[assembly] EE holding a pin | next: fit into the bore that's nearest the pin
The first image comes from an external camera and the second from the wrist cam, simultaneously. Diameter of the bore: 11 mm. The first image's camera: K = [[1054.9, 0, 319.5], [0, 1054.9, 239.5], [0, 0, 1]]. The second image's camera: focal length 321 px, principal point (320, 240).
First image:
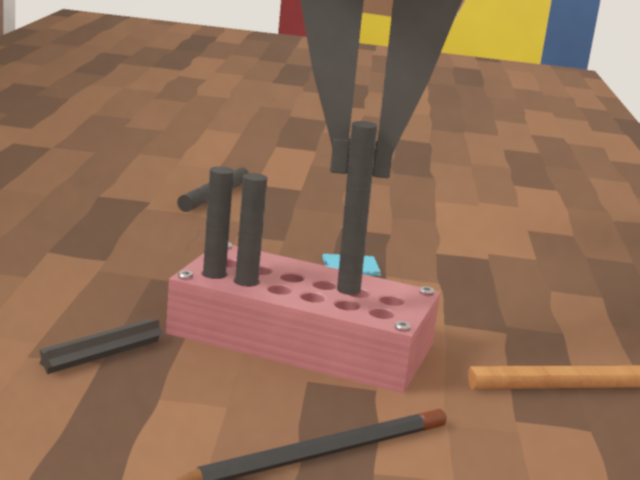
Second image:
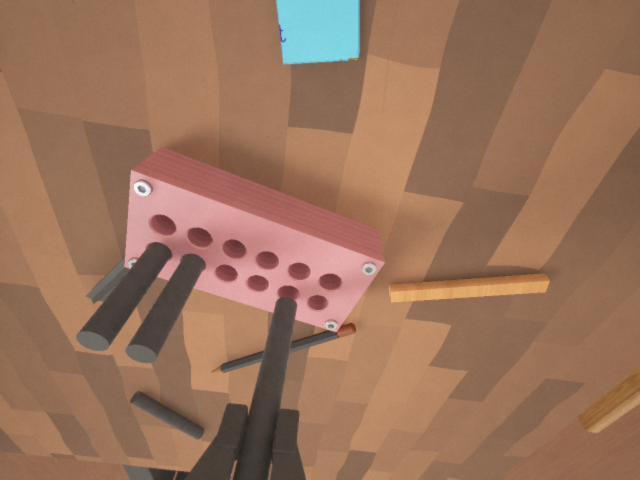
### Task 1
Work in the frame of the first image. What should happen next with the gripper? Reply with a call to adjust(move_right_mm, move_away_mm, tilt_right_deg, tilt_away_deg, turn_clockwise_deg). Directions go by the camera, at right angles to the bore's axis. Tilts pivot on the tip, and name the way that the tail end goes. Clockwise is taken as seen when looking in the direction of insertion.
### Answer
adjust(0.0, 0.0, 1, 1, 0)
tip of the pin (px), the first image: (348, 290)
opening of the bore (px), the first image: (347, 304)
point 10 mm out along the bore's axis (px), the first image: (349, 283)
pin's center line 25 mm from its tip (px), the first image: (353, 236)
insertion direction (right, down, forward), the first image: [-0.10, 0.93, 0.35]
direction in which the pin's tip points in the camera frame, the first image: [-0.08, 0.93, 0.36]
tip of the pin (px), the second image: (286, 304)
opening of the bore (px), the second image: (288, 294)
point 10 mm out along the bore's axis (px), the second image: (285, 309)
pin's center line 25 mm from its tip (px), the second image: (277, 348)
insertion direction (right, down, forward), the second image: [0.05, -0.58, 0.81]
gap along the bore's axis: 7.1 mm
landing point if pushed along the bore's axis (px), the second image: (288, 294)
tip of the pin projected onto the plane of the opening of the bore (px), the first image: (347, 304)
